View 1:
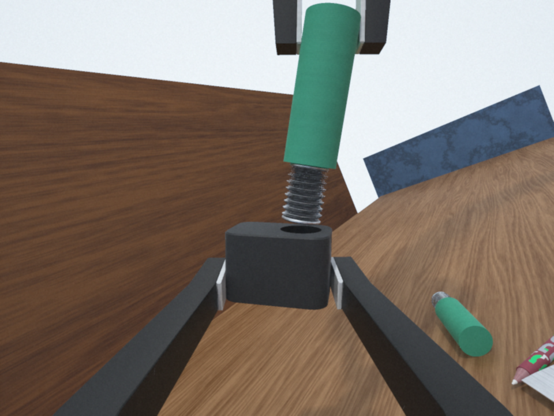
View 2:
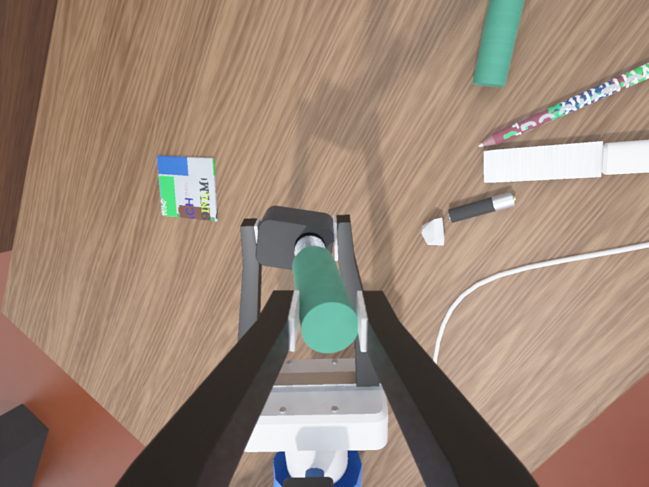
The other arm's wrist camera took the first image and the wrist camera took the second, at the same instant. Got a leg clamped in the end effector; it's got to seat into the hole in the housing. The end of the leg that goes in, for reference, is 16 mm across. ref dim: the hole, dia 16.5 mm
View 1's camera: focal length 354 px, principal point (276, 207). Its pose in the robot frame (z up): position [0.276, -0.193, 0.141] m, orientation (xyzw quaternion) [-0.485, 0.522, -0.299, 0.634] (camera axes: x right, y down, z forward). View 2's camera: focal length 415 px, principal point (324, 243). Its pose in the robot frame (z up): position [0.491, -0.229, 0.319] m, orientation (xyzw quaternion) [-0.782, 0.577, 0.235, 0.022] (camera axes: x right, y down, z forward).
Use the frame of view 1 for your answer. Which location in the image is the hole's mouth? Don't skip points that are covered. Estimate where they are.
(300, 229)

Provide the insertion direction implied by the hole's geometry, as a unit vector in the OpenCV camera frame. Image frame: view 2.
[0.01, -0.35, 0.94]

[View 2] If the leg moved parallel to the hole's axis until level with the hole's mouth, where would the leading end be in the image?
(309, 247)

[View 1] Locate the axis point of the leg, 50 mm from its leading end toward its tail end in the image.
(321, 91)

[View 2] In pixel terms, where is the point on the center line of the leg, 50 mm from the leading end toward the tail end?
(320, 292)

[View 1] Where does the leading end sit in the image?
(300, 220)

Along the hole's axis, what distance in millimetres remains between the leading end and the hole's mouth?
3.4 mm

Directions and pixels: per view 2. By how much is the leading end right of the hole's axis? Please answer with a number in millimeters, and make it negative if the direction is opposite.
-0.1

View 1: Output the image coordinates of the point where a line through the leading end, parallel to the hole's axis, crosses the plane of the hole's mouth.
(300, 229)

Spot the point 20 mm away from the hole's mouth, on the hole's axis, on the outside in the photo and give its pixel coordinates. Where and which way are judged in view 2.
(308, 261)

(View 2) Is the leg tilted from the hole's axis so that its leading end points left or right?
left

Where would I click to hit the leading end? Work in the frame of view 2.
(309, 249)

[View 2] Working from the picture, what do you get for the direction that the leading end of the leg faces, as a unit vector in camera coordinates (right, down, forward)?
[-0.13, -0.34, 0.93]

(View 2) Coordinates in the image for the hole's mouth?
(309, 246)

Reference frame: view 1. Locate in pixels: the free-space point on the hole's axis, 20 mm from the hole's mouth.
(301, 179)

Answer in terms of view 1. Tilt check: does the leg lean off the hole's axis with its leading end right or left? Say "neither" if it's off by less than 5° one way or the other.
left
